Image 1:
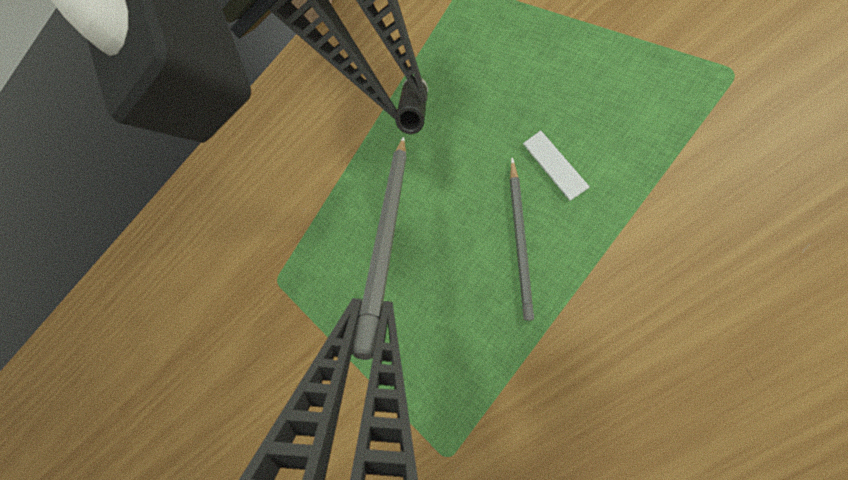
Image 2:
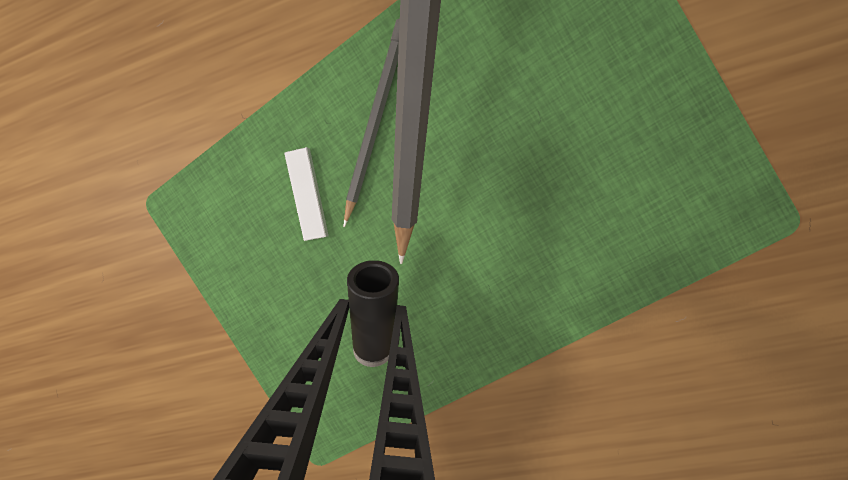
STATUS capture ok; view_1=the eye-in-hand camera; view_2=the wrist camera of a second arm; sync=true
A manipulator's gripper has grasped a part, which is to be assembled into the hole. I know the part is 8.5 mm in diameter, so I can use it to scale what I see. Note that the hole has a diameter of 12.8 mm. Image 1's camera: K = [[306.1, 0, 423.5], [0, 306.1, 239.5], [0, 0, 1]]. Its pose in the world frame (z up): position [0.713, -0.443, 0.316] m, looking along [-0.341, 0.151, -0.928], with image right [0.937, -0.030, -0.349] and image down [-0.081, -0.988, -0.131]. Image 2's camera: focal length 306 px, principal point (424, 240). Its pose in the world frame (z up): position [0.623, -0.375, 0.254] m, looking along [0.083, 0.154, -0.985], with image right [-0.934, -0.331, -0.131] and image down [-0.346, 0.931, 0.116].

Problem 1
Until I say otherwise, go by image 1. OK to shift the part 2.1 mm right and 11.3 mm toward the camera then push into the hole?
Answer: Yes. It's already straight, so go ahead.
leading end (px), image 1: (403, 138)
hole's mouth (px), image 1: (409, 121)
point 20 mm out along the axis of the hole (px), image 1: (406, 137)
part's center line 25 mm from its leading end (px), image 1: (399, 159)
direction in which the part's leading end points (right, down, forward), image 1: [0.05, -0.75, 0.66]
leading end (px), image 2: (401, 263)
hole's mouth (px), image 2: (373, 277)
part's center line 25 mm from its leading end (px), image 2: (405, 208)
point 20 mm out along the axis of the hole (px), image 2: (372, 235)
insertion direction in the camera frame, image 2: [-0.10, 0.76, 0.65]
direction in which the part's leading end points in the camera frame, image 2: [-0.10, 0.76, 0.65]
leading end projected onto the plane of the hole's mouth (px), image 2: (400, 267)
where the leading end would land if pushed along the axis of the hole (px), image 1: (403, 136)
